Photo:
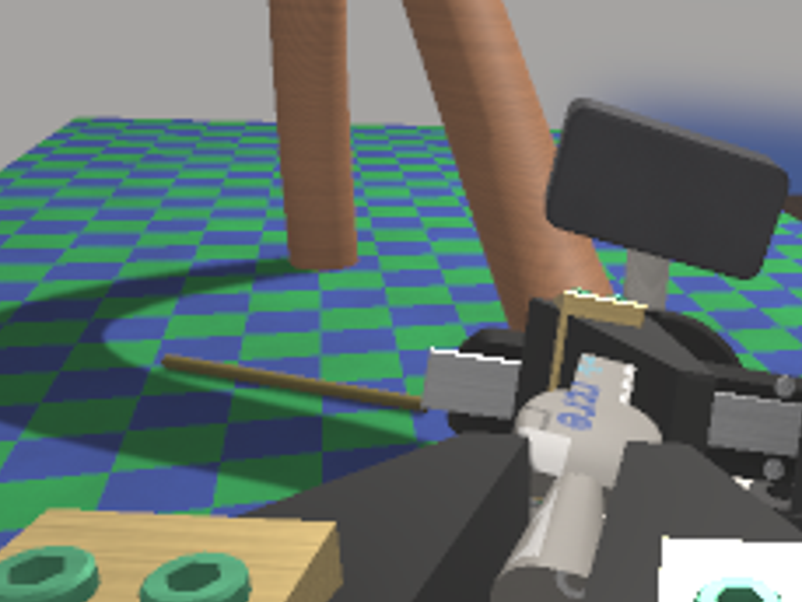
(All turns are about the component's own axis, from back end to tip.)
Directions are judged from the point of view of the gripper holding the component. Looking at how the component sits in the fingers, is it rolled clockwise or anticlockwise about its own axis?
clockwise
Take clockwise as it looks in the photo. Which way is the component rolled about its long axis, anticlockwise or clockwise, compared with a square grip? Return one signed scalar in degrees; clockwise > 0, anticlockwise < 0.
12
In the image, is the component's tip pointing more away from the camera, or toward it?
away
